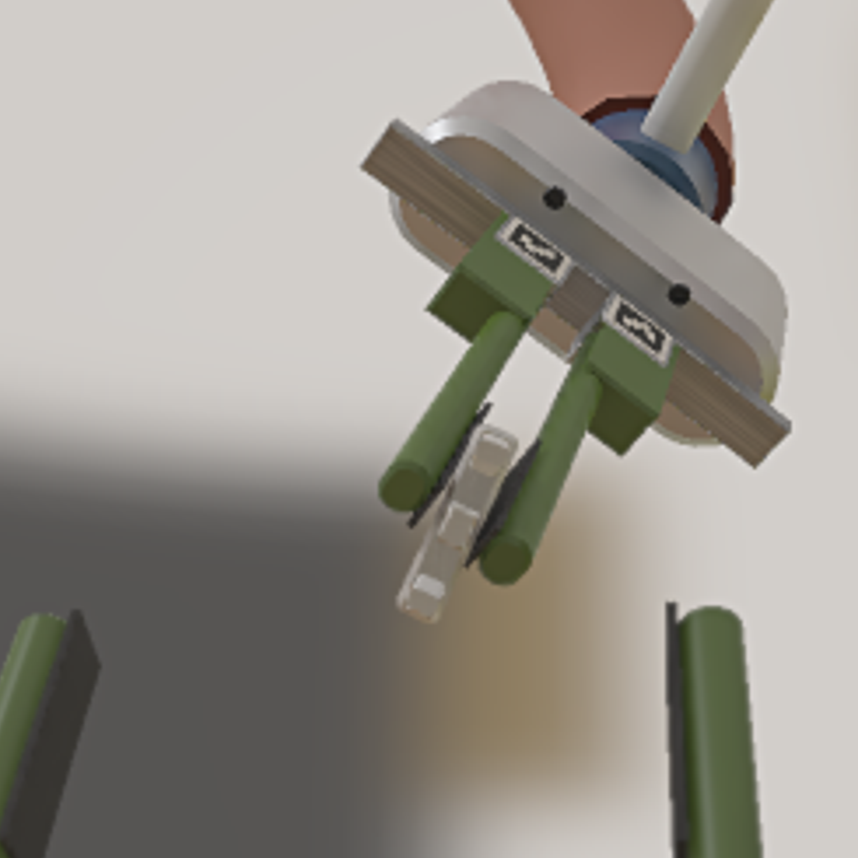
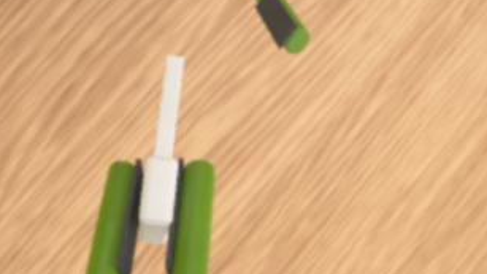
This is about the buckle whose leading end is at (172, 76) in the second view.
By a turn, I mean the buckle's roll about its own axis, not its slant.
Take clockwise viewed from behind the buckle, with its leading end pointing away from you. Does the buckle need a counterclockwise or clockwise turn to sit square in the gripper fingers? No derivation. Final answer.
counterclockwise

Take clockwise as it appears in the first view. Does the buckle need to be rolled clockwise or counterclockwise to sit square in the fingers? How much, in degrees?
12 degrees clockwise

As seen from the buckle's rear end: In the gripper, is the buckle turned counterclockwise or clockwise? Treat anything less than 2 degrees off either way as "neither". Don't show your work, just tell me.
clockwise
